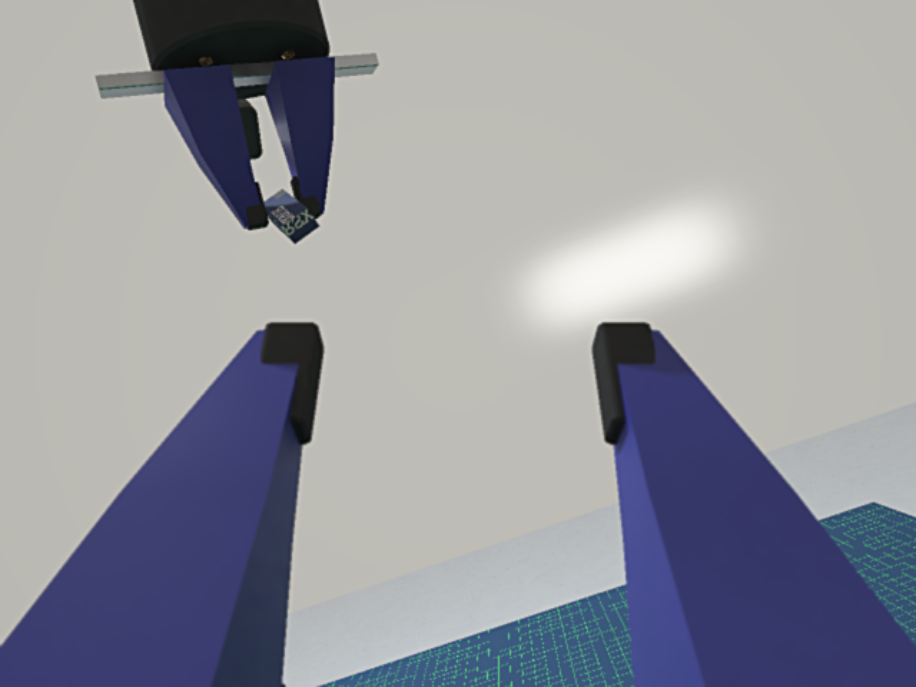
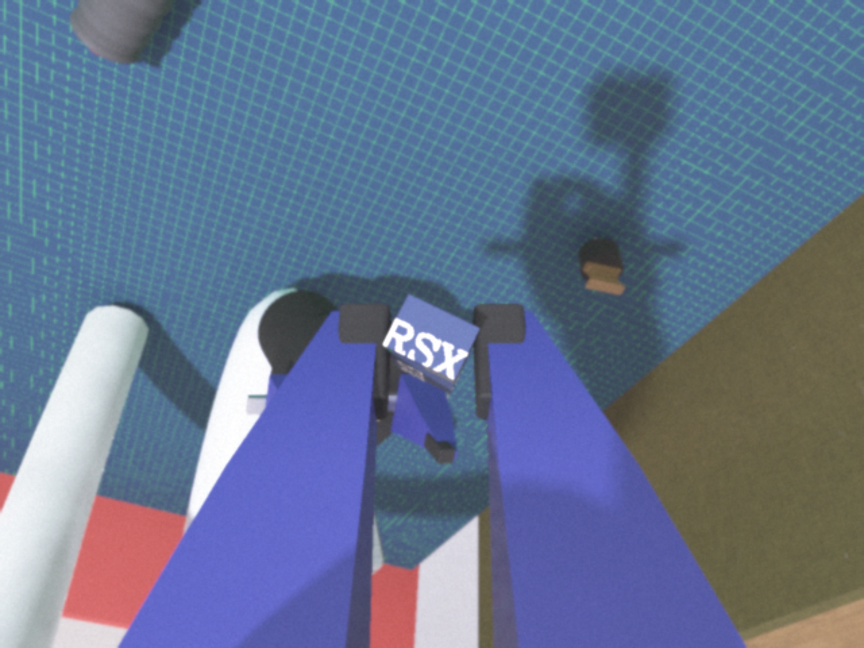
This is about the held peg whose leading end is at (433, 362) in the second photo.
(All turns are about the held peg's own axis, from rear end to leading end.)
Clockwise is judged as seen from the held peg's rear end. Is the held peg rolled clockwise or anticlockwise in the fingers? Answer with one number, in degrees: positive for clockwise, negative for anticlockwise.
26
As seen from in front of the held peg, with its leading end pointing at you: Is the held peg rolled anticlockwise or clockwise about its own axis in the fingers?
anticlockwise
